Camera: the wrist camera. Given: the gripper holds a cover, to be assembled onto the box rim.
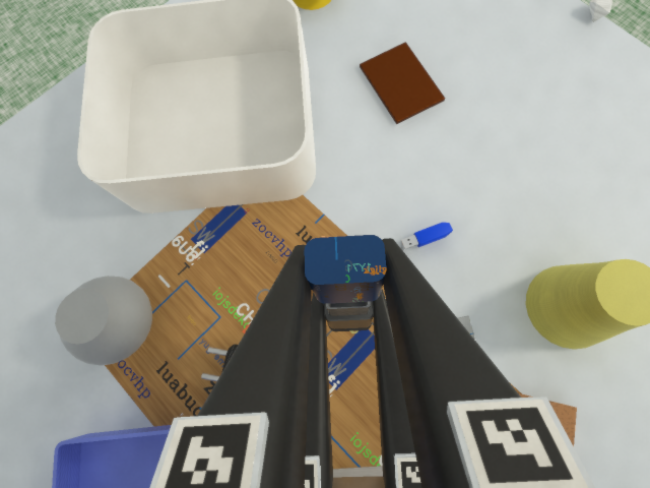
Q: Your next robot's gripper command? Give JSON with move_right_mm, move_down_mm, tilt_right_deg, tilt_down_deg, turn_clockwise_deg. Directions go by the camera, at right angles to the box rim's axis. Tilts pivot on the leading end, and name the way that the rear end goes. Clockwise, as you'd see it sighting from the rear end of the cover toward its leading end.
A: {"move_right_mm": -0.3, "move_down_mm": 0.0, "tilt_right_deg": 0, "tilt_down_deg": 0, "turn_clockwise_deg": 0}
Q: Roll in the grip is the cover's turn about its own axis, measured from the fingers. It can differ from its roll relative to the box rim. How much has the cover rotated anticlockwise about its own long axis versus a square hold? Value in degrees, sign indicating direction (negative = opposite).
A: -1
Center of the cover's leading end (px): (347, 283)
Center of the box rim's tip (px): (347, 297)
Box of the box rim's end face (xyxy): [325, 285, 370, 309]
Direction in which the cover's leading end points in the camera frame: [0.08, 0.32, 0.94]
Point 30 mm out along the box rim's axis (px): (346, 280)
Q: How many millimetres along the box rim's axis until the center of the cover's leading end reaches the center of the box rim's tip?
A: Hard to tell when looking along the axis: roughly 17 to 36 mm. A look from the side would help.
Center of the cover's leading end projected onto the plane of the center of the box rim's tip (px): (348, 297)
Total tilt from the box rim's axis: 0°
